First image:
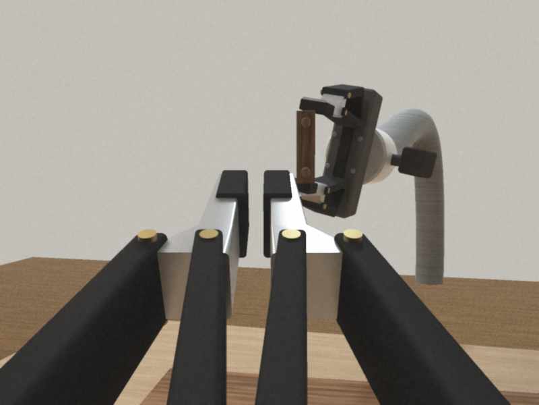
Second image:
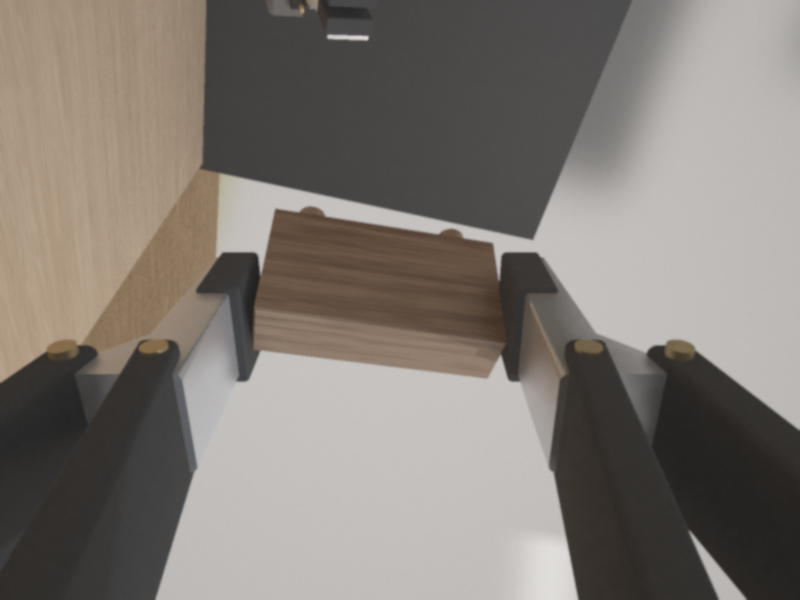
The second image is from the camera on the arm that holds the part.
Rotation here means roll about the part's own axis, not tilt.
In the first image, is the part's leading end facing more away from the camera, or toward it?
Toward

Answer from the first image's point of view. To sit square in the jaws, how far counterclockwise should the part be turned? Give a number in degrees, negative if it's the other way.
-11.7

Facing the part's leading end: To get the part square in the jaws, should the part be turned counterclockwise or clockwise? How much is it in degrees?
Clockwise, 11.7°

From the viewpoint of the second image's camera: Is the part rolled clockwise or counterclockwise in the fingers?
Clockwise

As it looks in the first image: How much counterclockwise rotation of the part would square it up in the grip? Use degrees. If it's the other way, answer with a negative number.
-11.7
